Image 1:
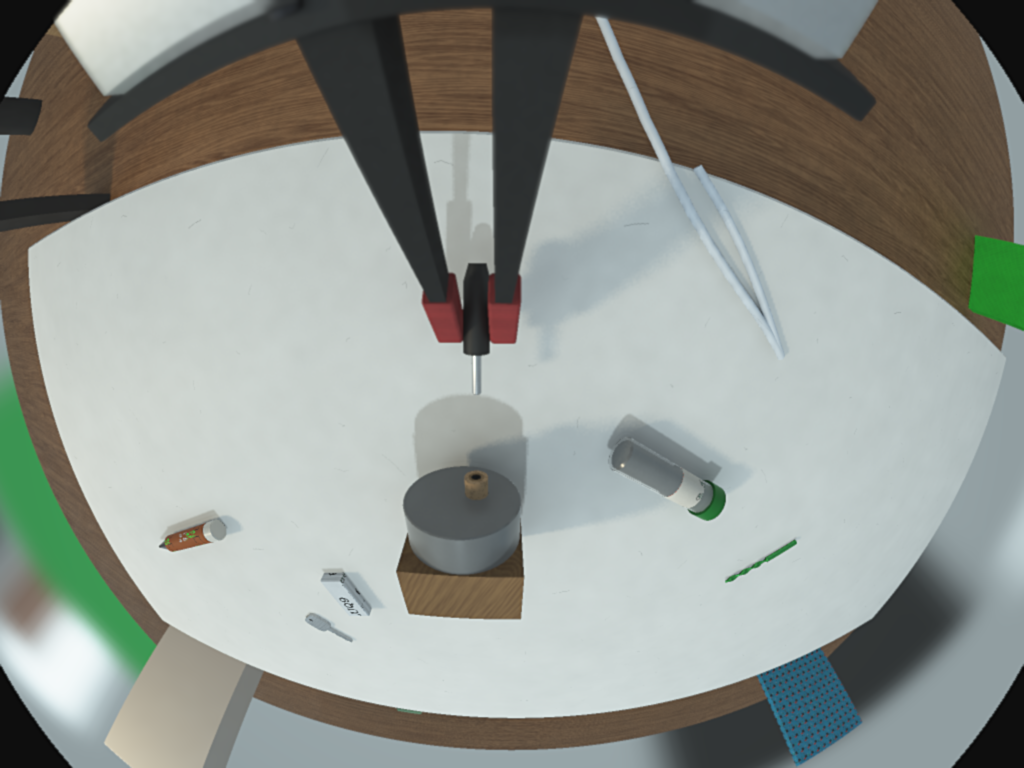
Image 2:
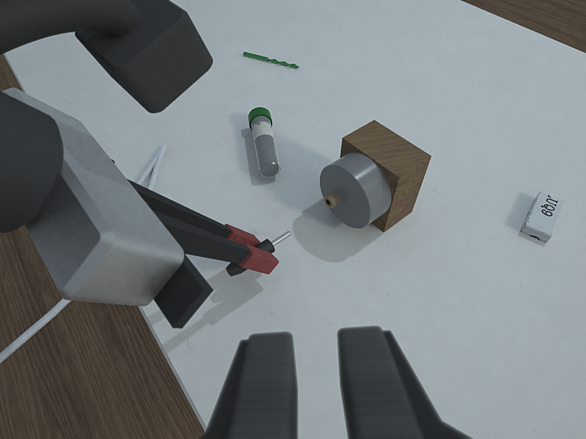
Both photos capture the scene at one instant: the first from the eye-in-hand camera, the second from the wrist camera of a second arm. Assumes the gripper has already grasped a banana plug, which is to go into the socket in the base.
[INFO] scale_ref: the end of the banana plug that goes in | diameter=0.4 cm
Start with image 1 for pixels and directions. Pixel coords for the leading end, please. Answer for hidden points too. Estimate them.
[476, 393]
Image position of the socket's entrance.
[476, 477]
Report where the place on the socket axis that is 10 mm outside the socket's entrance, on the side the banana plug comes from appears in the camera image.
[475, 458]
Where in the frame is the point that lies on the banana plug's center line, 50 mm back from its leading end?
[477, 272]
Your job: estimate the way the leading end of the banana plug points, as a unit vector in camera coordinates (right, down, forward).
[-0.03, 0.94, 0.35]
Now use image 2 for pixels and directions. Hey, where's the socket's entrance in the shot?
[328, 202]
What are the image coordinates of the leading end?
[290, 232]
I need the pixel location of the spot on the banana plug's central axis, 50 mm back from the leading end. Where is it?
[232, 269]
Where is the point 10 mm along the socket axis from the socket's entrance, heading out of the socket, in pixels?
[318, 208]
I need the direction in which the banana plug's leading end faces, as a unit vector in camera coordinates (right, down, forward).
[0.77, -0.49, 0.40]
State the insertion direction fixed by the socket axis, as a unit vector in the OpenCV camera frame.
[0.77, -0.50, 0.40]
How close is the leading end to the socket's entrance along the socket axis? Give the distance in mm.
37 mm
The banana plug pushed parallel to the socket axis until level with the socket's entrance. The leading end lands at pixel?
[327, 208]
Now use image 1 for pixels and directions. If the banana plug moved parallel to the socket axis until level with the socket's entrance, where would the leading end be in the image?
[478, 467]
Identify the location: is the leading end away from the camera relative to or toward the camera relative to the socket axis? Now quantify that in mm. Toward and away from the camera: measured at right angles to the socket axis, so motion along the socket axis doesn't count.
away, 8 mm
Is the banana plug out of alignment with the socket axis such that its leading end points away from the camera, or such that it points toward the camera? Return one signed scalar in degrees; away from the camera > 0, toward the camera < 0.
0
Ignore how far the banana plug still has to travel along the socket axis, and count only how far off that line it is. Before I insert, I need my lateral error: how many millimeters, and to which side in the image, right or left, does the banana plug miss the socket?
1 mm, right
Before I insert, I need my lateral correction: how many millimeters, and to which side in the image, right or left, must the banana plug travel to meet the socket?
1 mm, left
